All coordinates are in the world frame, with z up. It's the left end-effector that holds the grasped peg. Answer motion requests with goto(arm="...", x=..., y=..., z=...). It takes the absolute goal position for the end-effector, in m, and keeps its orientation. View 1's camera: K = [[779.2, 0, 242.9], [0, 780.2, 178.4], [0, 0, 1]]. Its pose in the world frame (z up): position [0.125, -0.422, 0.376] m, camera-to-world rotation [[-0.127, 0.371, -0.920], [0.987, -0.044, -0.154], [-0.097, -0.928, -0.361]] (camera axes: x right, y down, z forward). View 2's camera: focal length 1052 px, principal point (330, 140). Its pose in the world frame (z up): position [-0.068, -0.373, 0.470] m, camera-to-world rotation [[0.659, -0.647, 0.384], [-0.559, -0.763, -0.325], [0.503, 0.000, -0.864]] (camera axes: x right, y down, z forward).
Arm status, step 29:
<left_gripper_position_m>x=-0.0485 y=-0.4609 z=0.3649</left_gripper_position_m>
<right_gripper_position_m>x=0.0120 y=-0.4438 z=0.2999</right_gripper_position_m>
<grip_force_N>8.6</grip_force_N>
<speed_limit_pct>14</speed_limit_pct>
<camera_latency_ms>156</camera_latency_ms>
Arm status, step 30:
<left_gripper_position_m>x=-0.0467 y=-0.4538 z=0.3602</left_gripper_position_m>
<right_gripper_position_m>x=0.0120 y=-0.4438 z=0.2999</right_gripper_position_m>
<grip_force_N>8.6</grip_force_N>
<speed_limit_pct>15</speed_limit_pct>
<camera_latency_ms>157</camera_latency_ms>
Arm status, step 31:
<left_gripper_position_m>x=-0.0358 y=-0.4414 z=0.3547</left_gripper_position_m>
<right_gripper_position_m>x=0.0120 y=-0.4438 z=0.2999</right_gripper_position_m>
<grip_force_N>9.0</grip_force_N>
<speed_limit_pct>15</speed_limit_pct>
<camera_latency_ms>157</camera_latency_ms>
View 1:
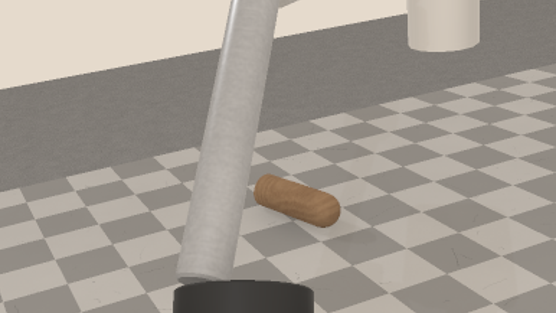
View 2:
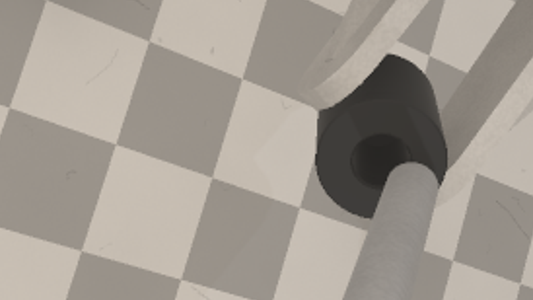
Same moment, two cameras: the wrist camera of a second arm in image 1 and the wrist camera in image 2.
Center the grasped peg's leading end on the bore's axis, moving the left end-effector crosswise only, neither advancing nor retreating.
goto(arm="left", x=-0.0376, y=-0.4346, z=0.3533)
